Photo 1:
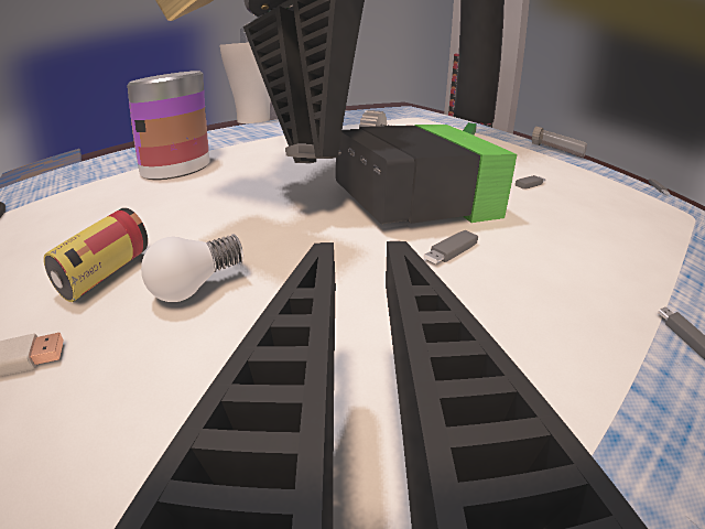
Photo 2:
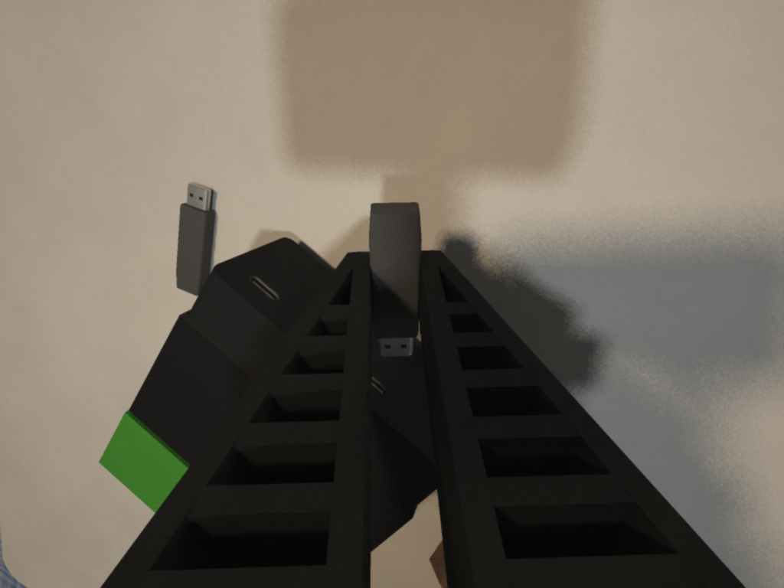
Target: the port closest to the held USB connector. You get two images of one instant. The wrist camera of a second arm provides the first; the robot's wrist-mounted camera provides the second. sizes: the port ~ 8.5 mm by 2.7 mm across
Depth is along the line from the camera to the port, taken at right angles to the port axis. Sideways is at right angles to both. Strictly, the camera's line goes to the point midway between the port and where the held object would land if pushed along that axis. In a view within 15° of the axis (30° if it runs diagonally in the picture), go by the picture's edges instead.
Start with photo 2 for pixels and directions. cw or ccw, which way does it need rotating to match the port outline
cw

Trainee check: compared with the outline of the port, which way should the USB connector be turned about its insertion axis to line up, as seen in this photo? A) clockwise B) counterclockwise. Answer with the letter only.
A

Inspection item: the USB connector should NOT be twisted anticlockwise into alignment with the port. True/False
True

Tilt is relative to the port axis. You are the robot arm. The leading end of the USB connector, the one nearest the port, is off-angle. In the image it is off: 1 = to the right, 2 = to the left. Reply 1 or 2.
1

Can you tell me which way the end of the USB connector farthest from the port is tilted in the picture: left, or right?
Left

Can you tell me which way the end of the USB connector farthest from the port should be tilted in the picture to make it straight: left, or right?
Right

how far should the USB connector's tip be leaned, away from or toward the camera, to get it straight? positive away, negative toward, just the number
-20°

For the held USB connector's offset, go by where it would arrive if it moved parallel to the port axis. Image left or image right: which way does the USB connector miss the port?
Image left
